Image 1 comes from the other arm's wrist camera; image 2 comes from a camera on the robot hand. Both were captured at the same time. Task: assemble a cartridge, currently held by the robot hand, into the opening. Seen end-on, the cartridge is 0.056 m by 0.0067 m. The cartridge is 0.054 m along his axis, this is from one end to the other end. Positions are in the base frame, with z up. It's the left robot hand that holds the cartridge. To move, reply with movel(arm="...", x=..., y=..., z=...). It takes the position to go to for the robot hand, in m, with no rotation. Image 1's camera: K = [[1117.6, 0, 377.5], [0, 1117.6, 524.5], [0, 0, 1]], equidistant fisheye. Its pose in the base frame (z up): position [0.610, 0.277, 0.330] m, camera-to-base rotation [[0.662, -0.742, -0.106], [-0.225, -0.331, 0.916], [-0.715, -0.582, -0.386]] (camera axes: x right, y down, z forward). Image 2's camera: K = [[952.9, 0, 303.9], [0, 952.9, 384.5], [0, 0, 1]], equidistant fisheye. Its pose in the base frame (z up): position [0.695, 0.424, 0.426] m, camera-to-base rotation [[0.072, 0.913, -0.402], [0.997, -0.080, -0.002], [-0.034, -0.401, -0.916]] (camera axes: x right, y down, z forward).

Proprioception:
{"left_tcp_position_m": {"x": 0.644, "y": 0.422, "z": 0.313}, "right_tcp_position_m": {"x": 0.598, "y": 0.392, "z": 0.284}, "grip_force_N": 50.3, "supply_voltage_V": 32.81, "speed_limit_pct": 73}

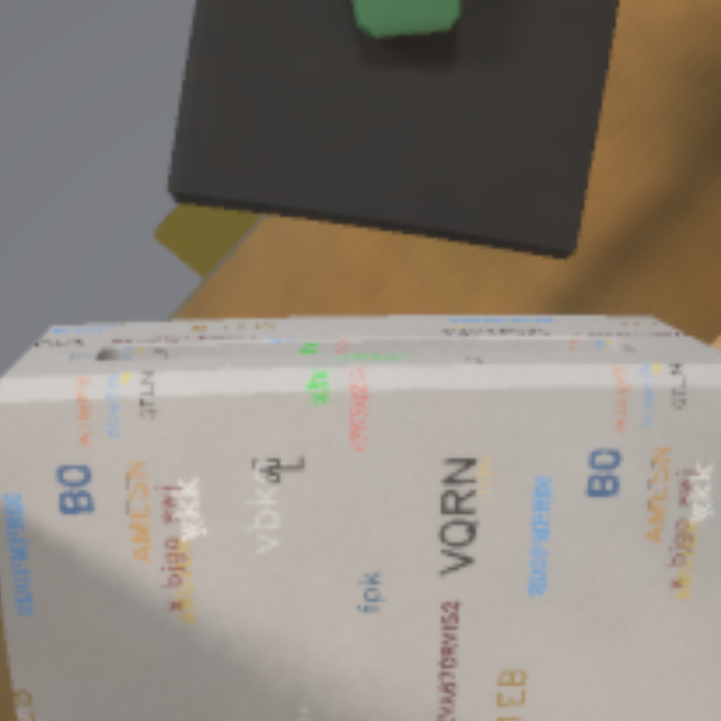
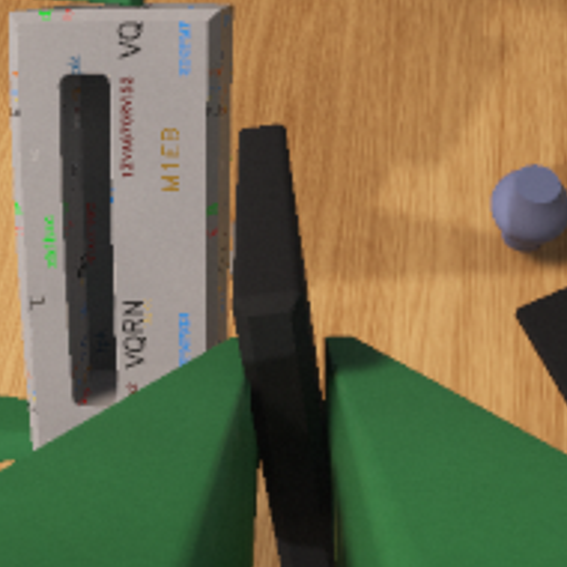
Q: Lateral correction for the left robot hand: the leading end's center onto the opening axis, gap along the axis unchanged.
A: movel(arm="left", x=0.639, y=0.390, z=0.319)
